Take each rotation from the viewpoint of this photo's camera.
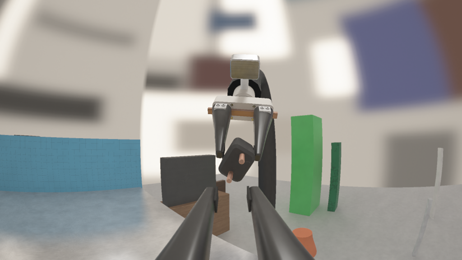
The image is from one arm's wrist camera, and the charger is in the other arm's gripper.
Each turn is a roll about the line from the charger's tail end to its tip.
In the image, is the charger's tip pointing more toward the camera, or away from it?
toward
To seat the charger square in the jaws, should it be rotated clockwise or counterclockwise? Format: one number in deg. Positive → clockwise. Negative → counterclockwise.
-27.5
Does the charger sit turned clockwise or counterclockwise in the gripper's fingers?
clockwise
